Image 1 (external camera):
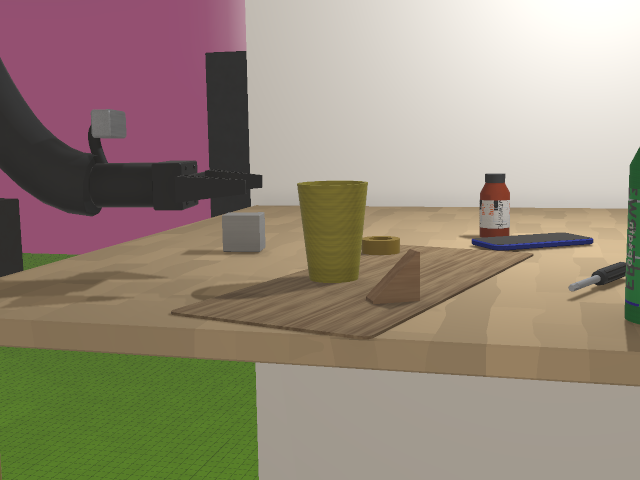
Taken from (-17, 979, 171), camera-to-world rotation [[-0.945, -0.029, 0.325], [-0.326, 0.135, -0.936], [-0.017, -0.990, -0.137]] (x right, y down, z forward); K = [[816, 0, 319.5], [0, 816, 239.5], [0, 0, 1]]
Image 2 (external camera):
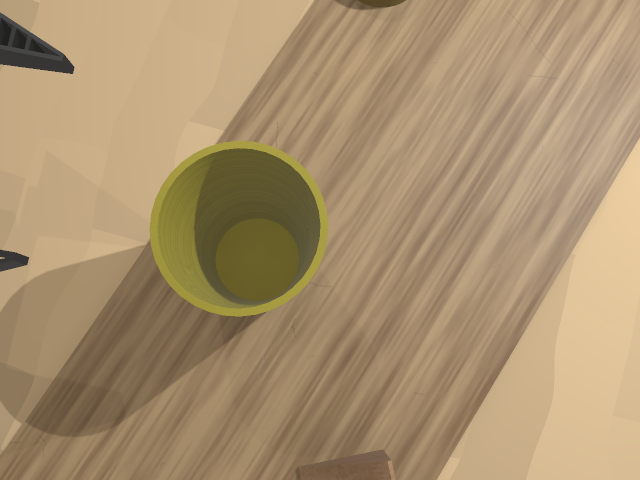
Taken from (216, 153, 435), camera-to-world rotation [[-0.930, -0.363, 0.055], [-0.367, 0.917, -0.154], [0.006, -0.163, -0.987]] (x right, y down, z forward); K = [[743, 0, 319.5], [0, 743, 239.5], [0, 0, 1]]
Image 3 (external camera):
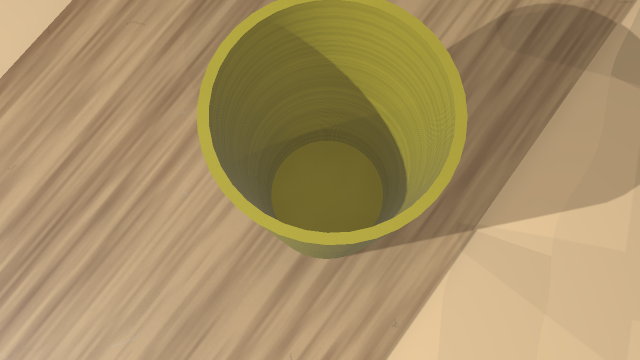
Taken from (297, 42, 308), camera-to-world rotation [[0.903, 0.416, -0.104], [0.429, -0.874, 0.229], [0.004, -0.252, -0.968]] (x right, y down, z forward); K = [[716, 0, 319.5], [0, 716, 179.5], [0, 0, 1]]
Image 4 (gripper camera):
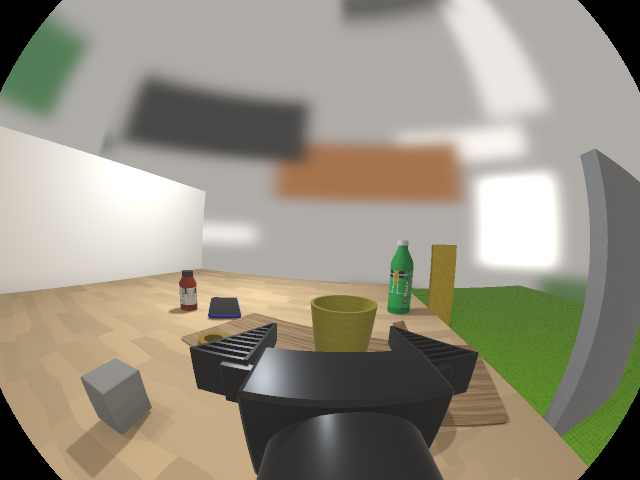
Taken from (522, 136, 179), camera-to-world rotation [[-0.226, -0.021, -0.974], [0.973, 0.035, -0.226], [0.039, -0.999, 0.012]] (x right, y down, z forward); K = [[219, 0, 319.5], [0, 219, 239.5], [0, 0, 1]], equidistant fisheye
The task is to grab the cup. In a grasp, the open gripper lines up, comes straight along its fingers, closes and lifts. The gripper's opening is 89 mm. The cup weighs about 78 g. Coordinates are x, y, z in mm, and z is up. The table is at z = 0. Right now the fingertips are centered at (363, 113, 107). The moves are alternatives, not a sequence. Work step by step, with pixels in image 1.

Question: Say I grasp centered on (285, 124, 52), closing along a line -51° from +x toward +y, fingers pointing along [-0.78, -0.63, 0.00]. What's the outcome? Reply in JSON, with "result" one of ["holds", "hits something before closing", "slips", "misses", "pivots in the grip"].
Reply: Open fingertips: (303, 229) and (330, 239)
Their height above the table: 52 mm
Way in: clear.
The fingers overlap it by 13 mm from their tips.
They meet a corner or a slope.
That's too steep for friction to hold.
Answer: {"result": "slips"}

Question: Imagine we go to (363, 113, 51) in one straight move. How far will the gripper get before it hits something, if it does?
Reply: Path of the gripper's tip: (254, 184) to (255, 232)
Height above the table: 107 mm to 51 mm
Nothing is in the way.
Answer: All the way

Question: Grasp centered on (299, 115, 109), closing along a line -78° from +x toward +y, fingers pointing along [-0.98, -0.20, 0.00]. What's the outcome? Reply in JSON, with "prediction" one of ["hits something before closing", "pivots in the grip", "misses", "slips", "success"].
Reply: Open fingertips: (299, 185) and (311, 180)
Their height above the table: 109 mm
Way in: clear.
The fingers overlap it by 9 mm from their tips.
They meet a corner or a slope.
That's too steep for friction to hold.
Answer: {"prediction": "slips"}

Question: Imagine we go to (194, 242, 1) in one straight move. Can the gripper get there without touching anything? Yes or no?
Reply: Path of the gripper's tip: (254, 184) to (365, 306)
Height above the table: 107 mm to 1 mm
After 99 mm, a finger hits the cup at (302, 217).
Answer: No

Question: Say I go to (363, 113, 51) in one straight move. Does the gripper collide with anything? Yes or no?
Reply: Path of the gripper's tip: (254, 184) to (255, 231)
Height above the table: 107 mm to 51 mm
Nothing is in the way.
Answer: No
